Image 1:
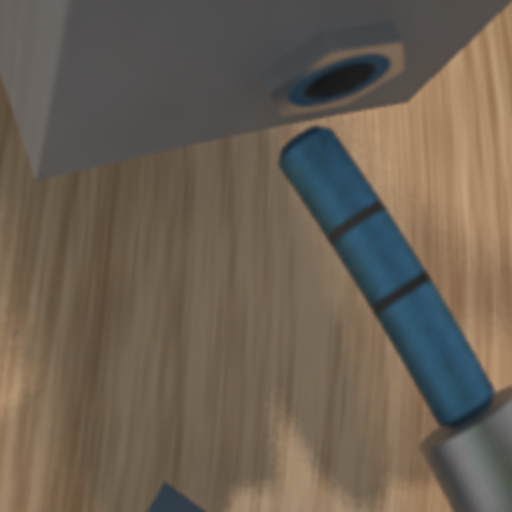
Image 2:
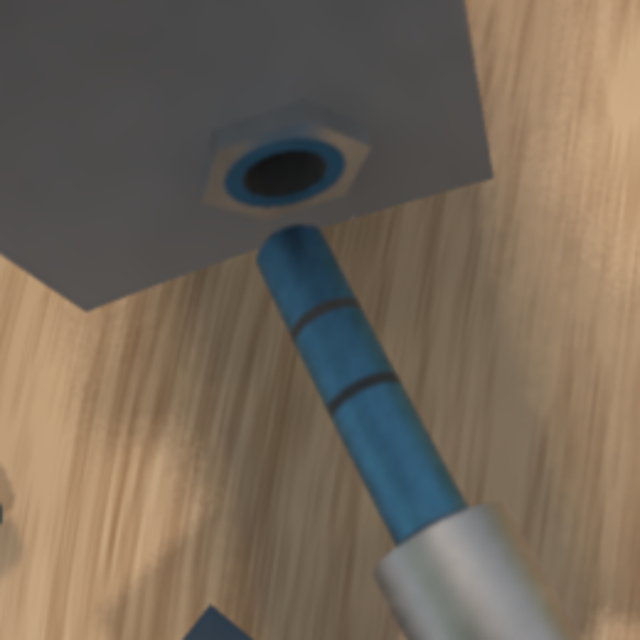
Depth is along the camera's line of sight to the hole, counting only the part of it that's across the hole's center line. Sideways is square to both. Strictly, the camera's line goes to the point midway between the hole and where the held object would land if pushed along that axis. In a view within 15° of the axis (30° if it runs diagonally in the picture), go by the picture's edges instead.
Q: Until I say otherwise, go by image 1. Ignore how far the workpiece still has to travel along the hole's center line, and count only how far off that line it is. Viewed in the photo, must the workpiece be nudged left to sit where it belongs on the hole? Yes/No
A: No
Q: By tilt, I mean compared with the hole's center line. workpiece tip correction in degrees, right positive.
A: 14
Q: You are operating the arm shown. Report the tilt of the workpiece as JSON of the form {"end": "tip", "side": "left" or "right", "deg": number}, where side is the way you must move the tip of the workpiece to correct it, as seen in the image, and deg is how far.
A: {"end": "tip", "side": "right", "deg": 14}
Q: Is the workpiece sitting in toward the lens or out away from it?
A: out
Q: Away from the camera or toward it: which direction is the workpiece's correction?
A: Toward the camera.
